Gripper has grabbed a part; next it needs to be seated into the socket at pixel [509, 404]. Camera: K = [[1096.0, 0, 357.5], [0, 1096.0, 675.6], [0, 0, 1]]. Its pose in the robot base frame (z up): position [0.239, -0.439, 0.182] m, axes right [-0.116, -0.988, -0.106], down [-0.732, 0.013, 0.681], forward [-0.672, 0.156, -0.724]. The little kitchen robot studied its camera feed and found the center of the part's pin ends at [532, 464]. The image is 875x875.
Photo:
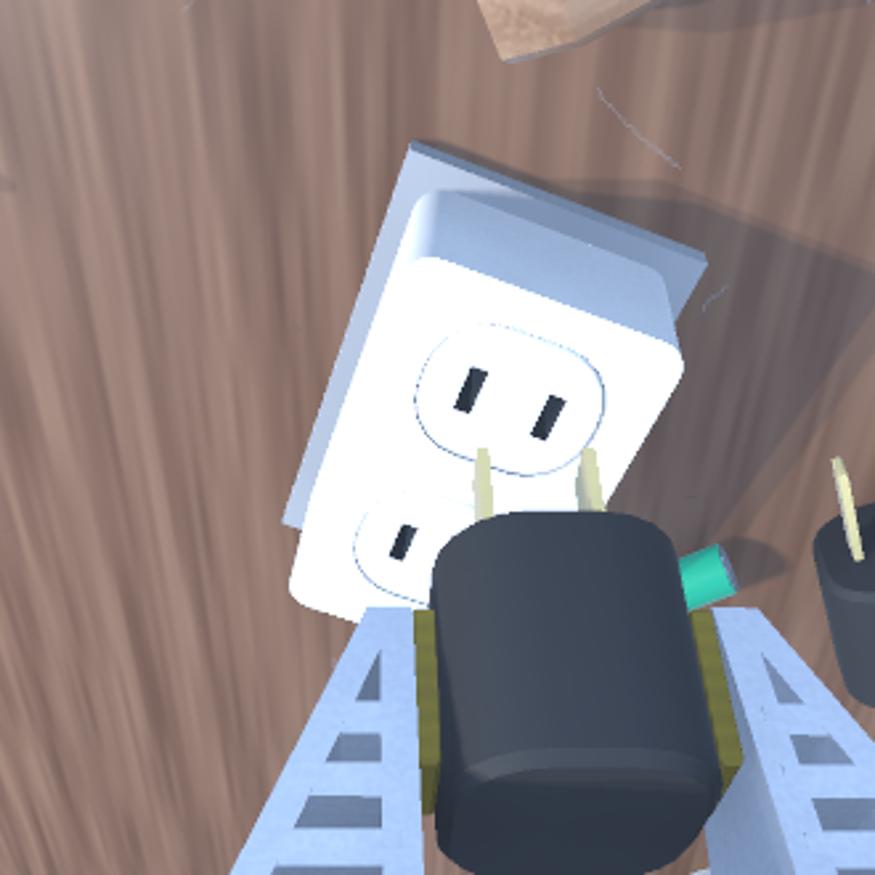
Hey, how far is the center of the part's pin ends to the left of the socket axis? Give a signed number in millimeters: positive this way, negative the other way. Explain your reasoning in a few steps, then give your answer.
Leading end at [532, 464], socket at [509, 404]
Gap along the axis ≈ 34.5 mm
Pushed straight in, it lands at [530, 335]
Its miss has a component of 20.8 px to the right
Scale that way ≈ 6.81 px/mm
Offset = 20.8 / 6.81 = 3.1 mm
=> -3.1
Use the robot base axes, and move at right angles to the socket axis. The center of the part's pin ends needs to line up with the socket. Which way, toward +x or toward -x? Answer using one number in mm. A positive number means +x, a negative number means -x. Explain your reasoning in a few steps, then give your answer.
Move to the right ≈ -3.1 mm, along [-0.02, -1.00, 0.00]
Move away from the viewer ≈ 11.0 mm, along [-1.00, 0.02, 0.00]
x: -3.1 × -0.02 + 11.0 × -1.0 = -10.9 mm
=> -10.9
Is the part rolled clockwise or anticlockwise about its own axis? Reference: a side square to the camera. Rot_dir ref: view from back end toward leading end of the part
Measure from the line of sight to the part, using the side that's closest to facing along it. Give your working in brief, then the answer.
Across its leading end, its midline runs from [474, 463] to [590, 464]
Square to the camera, that would run from [474, 472] to [591, 455]
So it's rolled about 12° clockwise
=> clockwise
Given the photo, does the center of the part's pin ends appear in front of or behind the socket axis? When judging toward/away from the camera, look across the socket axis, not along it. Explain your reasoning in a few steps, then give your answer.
Leading end at [532, 464], socket at [509, 404]
Gap along the axis ≈ 34.5 mm
Pushed straight in, it lands at [530, 335]
Its miss has a component of 68.2 px toward the viewer
Scale that way ≈ 6.19 px/mm
Offset = 68.2 / 6.19 = 11.0 mm
=> in front
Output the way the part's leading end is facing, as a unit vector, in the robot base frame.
[0.23, 0.07, -0.97]
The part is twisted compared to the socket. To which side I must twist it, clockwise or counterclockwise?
Clockwise
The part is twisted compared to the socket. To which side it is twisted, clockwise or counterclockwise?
Counterclockwise
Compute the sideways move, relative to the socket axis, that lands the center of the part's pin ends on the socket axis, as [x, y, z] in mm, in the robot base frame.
[-11.0, 3.2, 0.0]
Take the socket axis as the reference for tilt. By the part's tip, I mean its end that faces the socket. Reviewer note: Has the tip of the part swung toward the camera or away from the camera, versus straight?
The tip has swung 13° toward the camera.
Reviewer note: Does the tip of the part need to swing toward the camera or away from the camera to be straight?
The tip needs to swing 13° away from the camera.
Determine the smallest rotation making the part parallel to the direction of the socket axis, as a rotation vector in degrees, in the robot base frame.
[-4, 13, 0]
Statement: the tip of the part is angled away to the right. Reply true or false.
false
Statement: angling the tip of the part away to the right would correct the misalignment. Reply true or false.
true
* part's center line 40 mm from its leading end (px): [565, 747]
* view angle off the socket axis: 29 degrees
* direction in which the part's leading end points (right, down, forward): [0.01, -0.83, 0.56]
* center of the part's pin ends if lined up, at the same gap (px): [507, 538]
